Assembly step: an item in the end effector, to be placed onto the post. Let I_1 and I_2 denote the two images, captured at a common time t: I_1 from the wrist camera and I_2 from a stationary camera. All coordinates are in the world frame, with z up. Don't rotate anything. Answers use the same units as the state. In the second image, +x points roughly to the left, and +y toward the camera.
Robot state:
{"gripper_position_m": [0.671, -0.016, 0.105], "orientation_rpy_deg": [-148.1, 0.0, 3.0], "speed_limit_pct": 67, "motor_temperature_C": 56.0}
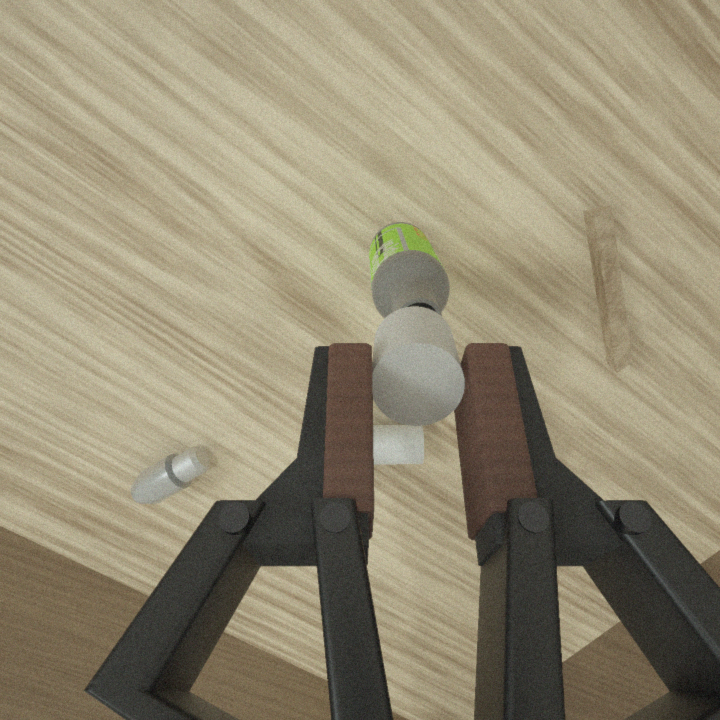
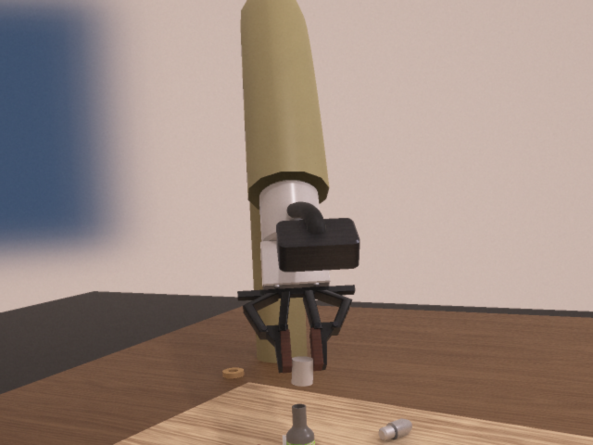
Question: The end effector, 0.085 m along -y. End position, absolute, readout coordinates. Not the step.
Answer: [0.671, -0.101, 0.105]
